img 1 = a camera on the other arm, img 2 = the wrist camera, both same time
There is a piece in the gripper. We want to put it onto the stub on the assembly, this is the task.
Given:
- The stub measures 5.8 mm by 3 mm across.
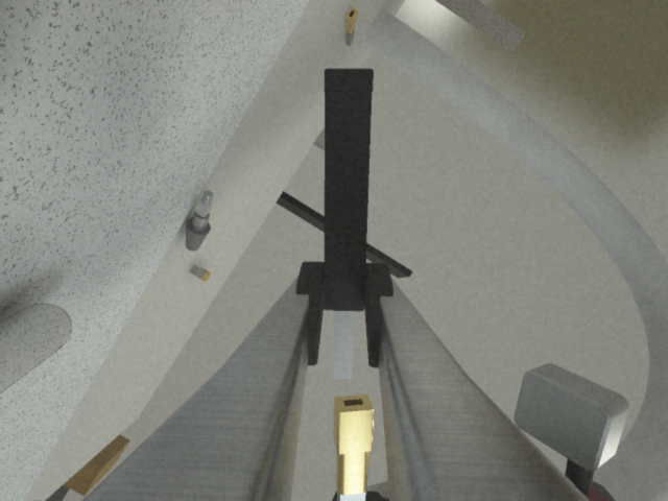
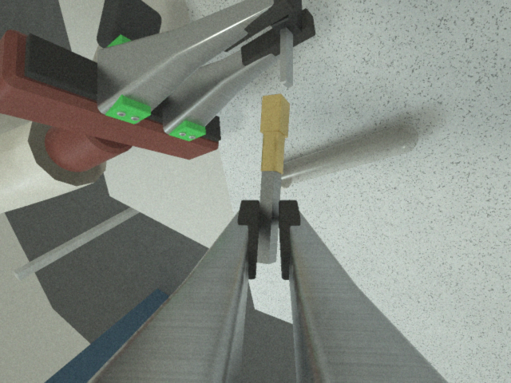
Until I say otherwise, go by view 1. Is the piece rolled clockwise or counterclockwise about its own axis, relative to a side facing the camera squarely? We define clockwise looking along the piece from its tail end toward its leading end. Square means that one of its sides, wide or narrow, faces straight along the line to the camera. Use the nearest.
Clockwise

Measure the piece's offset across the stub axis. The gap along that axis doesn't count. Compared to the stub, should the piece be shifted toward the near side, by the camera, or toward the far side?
Toward the far side, 2.8 mm.

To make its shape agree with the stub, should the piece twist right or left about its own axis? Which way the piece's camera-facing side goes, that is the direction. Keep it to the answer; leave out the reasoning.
Left

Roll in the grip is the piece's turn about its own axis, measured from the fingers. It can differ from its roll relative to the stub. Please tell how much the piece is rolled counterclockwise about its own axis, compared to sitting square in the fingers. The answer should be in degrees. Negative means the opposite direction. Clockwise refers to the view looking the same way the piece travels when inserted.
22

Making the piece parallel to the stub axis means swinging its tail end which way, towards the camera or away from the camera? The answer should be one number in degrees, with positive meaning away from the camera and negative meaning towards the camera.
4

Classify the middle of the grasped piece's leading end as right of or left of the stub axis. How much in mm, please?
Right, 3.6 mm

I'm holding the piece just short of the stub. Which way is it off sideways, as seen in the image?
Right.
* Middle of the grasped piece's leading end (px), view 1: [353, 402]
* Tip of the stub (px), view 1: [342, 378]
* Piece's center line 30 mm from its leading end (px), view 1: [351, 483]
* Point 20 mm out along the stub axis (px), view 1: [341, 430]
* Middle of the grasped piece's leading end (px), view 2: [276, 99]
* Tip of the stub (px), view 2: [286, 85]
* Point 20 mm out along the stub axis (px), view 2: [286, 131]
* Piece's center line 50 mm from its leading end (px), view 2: [269, 219]
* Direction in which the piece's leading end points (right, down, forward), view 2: [0.07, -1.00, 0.07]
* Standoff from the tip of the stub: 6.8 mm
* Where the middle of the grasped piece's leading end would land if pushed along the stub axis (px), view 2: [276, 84]
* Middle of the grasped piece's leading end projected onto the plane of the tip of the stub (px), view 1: [353, 383]
